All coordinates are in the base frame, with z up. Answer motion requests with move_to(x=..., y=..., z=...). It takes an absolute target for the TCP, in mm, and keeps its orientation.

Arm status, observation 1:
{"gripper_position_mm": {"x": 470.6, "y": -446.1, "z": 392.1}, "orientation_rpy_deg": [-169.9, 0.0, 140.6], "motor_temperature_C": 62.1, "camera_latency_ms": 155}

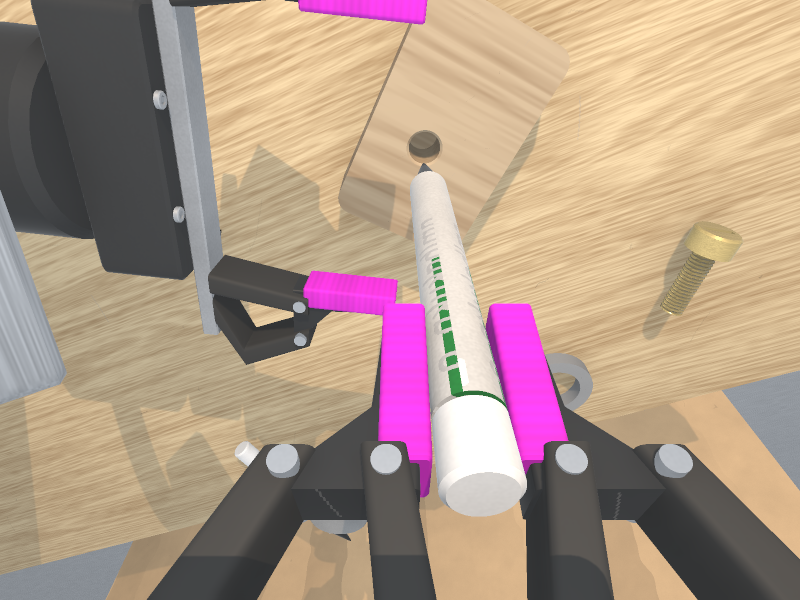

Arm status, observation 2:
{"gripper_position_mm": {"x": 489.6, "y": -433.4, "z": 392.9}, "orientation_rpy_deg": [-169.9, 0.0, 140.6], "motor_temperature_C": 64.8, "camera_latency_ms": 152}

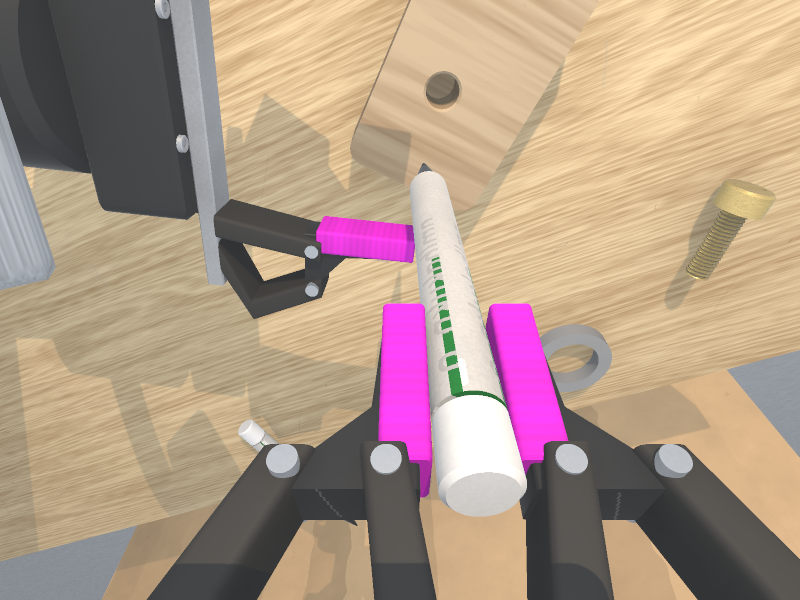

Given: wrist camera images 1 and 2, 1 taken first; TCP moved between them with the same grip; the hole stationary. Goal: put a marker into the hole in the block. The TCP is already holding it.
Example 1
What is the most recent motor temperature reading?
64.8 C
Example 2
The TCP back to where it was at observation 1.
move_to(x=470.6, y=-446.1, z=392.1)
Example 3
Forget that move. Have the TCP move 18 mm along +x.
move_to(x=507.6, y=-433.4, z=392.9)
